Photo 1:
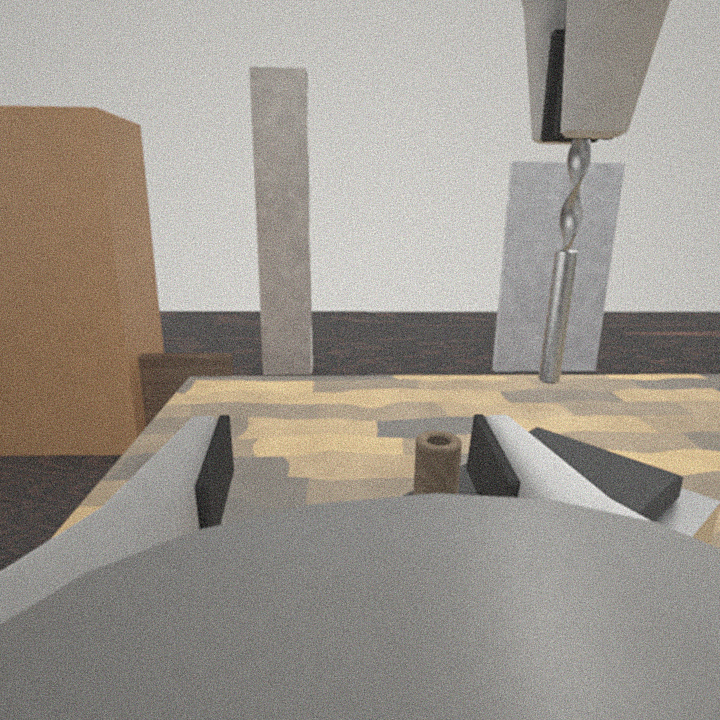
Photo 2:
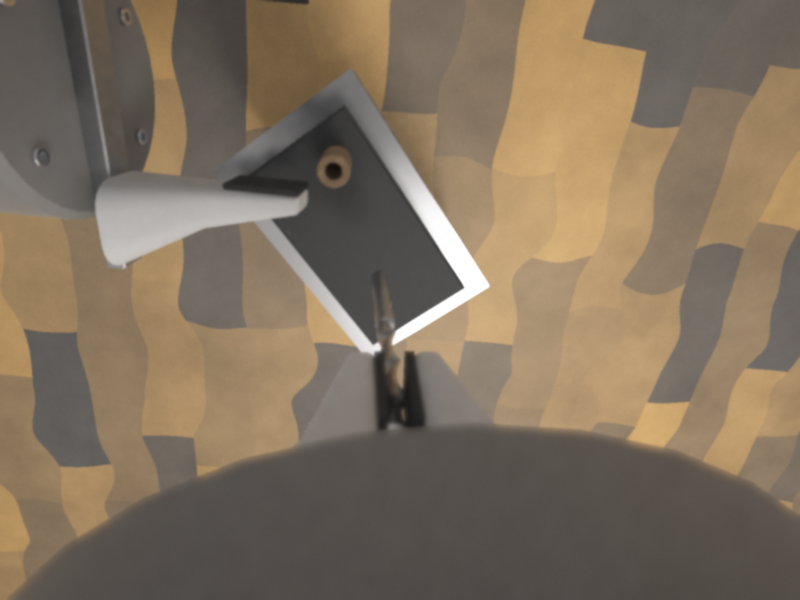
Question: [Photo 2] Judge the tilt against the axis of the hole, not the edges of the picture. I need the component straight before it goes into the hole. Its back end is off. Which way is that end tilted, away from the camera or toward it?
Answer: Away from the camera.
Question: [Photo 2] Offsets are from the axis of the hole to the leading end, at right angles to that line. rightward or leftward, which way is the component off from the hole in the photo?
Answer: rightward
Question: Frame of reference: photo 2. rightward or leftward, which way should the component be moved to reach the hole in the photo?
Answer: leftward
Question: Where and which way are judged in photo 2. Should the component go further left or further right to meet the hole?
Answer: left
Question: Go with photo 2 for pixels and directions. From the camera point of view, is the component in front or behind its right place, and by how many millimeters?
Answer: Behind, 29.3 mm
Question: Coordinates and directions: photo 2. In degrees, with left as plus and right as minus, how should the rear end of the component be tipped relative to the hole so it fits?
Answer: +2°
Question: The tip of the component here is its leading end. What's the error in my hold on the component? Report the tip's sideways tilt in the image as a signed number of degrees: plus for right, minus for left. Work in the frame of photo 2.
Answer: -2°
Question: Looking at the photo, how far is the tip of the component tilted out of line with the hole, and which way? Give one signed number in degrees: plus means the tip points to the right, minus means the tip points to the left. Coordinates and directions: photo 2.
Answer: -2°
